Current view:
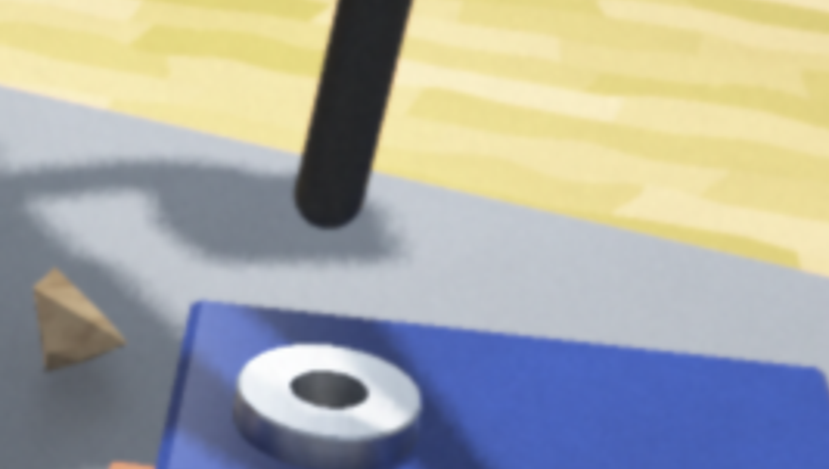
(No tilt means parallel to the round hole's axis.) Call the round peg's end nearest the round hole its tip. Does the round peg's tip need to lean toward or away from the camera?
It needs to lean away from the camera.
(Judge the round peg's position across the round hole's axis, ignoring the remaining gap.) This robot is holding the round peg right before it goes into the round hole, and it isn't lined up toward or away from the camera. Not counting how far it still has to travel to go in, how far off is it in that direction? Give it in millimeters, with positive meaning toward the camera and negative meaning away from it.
+3 mm
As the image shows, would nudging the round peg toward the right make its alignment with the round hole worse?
No
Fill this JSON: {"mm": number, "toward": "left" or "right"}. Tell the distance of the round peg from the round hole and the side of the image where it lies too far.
{"mm": 3, "toward": "left"}
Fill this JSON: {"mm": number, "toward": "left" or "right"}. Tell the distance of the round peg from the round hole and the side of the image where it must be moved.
{"mm": 3, "toward": "right"}
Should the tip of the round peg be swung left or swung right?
It should be swung right.
